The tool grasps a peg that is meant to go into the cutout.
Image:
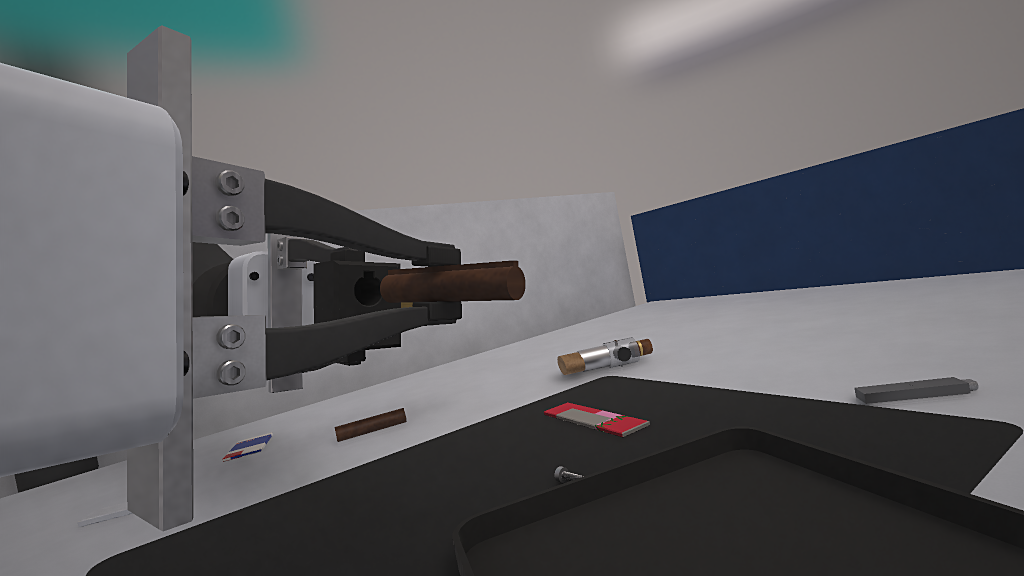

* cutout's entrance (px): (369, 290)
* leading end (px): (391, 288)
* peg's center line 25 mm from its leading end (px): (438, 286)
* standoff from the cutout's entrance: 18.3 mm
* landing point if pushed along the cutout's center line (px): (369, 289)
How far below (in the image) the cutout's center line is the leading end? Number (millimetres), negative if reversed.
-0.5
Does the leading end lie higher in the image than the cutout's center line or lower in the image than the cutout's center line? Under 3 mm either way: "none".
none
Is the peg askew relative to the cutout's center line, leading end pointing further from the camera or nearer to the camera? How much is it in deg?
nearer, 12.8°
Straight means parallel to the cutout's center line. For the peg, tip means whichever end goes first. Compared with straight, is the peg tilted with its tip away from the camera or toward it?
It's tilted with its tip toward the camera.
